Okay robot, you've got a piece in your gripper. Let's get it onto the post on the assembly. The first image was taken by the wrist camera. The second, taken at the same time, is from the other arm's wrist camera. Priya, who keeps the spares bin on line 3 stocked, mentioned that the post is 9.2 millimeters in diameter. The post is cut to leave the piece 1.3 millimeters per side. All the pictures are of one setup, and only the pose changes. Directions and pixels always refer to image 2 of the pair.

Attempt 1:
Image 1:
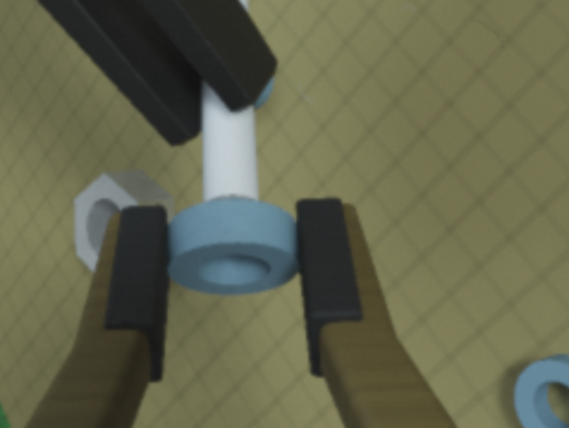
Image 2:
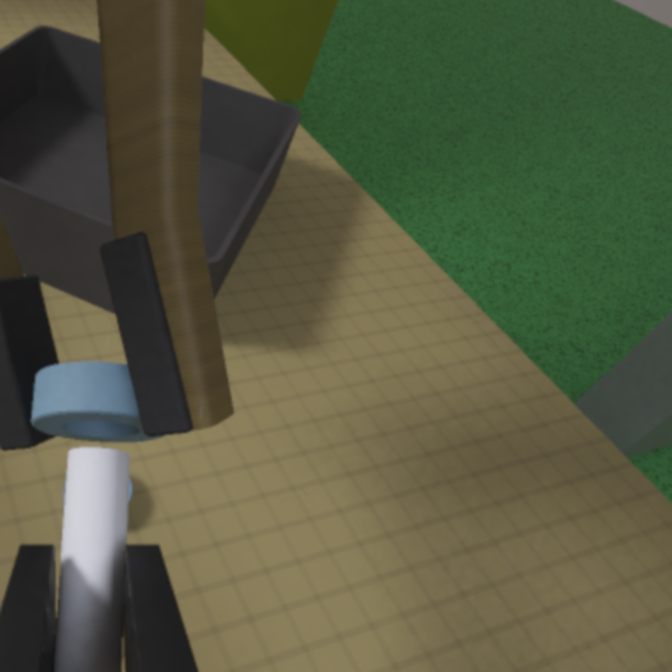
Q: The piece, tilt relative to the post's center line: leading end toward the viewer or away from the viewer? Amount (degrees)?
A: 0°

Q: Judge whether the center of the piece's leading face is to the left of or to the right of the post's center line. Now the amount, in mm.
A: 0 mm

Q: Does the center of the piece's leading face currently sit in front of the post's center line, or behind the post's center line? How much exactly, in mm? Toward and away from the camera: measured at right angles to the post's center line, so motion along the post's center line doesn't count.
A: 0 mm

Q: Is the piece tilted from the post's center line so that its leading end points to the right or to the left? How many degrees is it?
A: 0°

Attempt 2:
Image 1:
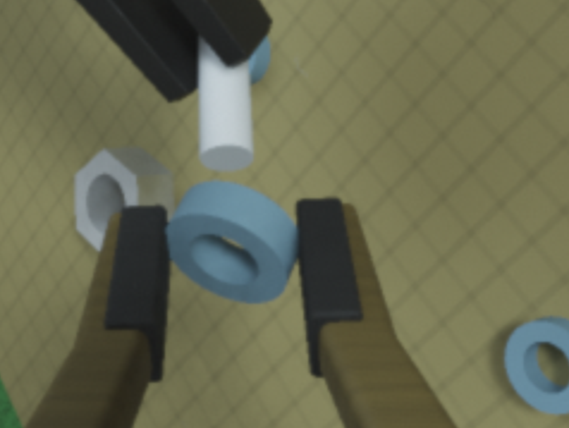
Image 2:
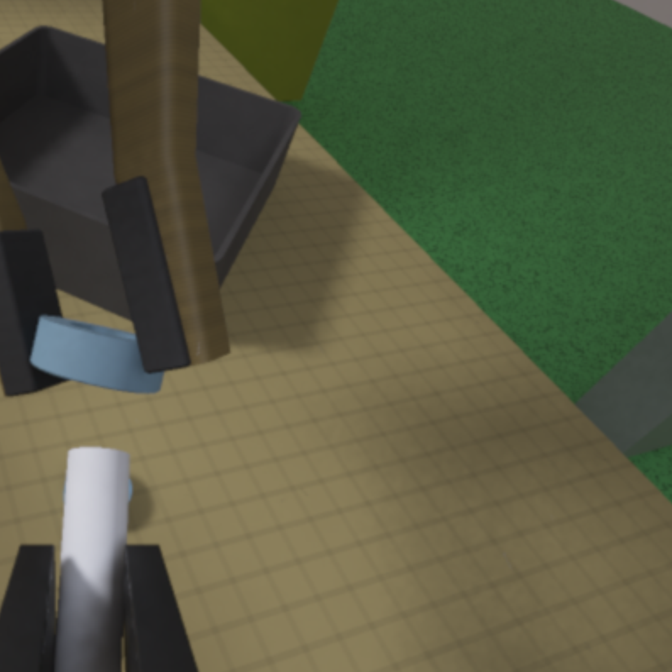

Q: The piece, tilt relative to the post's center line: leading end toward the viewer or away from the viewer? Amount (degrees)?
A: 25° away

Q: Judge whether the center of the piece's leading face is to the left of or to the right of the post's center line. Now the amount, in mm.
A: 1 mm left

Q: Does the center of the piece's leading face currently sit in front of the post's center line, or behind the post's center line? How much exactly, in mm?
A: 1 mm behind

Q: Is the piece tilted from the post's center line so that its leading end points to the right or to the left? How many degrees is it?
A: 10° left
